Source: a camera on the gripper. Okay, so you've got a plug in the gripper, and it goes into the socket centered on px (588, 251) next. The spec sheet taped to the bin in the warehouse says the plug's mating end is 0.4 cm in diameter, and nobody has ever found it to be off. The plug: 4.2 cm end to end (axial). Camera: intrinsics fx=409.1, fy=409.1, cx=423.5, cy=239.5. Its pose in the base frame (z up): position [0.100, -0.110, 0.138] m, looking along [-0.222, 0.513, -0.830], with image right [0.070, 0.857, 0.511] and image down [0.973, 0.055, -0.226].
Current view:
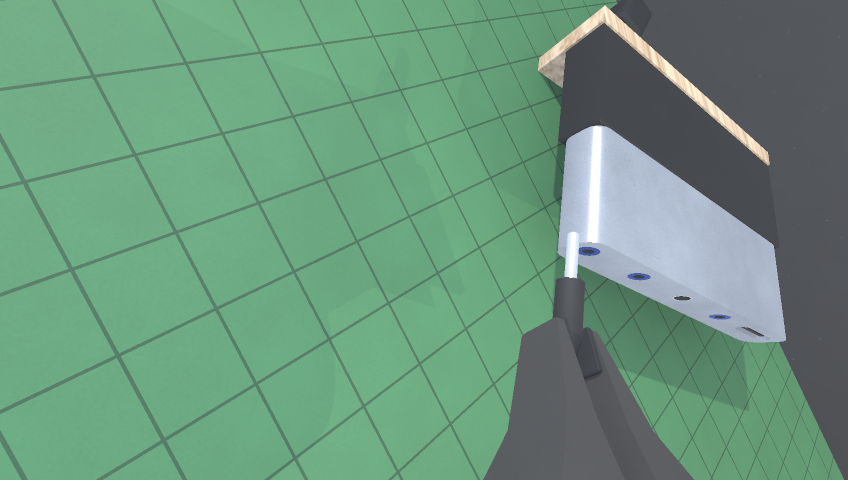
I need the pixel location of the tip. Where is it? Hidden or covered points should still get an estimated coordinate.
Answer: (573, 233)
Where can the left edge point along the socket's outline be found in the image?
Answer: (582, 251)
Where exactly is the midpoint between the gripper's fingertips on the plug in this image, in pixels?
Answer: (558, 331)
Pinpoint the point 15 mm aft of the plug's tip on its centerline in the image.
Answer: (570, 273)
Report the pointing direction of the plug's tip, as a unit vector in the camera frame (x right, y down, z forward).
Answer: [0.20, -0.91, 0.37]
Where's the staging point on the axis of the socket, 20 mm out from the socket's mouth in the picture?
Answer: (585, 298)
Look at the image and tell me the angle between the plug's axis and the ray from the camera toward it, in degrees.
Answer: 64.8
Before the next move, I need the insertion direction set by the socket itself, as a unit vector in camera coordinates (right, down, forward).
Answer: [0.19, -0.91, 0.37]
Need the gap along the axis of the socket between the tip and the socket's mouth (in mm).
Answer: 5.2
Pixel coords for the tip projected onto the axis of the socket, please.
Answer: (587, 263)
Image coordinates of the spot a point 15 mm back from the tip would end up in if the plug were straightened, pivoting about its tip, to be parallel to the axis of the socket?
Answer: (571, 273)
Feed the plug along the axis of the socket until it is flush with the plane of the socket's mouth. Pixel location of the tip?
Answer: (574, 219)
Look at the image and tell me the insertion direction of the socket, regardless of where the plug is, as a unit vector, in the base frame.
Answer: [-0.95, 0.30, 0.00]
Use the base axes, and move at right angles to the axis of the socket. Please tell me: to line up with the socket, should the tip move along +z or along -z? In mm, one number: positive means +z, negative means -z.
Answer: -14.0
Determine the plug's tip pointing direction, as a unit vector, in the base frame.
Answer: [-0.95, 0.31, 0.00]
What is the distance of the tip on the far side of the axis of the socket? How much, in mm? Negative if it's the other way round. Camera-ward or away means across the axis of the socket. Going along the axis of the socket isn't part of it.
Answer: -28.1
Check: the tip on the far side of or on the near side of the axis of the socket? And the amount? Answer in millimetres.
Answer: 28.1 mm to the near side
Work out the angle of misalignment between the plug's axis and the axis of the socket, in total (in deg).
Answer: 0.3
